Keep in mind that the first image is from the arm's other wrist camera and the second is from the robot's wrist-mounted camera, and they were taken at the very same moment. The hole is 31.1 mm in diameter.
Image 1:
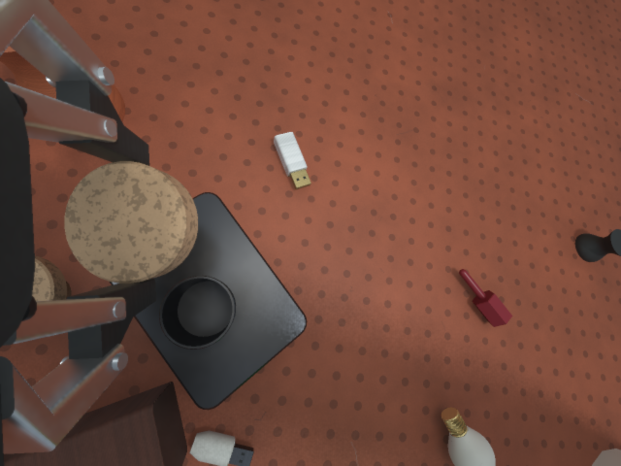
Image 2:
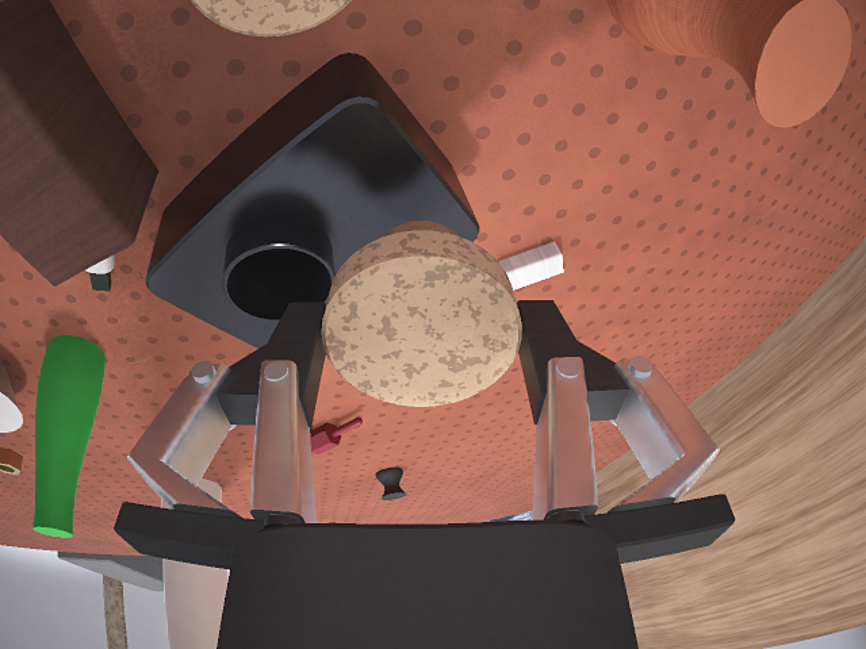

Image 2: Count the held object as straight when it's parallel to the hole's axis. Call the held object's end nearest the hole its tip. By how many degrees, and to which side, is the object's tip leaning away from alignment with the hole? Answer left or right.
12 degrees, right
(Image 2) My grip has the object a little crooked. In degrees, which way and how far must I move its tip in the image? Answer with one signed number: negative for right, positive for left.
12°
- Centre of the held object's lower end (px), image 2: (421, 262)
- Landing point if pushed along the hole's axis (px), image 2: (414, 239)
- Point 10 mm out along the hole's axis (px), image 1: (194, 312)
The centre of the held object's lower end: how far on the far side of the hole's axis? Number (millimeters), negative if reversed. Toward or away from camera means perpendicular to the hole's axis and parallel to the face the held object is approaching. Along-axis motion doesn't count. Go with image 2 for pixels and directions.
-11.3
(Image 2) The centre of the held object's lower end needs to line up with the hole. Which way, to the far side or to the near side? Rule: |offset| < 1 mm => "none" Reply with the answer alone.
Far side
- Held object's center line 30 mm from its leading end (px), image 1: (127, 222)
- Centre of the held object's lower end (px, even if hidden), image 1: (170, 224)
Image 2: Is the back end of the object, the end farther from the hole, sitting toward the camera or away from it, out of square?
Toward the camera
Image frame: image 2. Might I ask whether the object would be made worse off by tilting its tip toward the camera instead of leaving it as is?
No
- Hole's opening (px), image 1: (198, 311)
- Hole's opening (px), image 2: (279, 287)
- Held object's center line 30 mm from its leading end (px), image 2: (421, 339)
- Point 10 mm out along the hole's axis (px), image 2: (279, 314)
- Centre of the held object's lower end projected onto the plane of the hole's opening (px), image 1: (175, 229)
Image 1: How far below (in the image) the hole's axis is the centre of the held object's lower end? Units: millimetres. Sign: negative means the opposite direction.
-39.1
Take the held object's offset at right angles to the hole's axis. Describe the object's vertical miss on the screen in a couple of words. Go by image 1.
Too far up
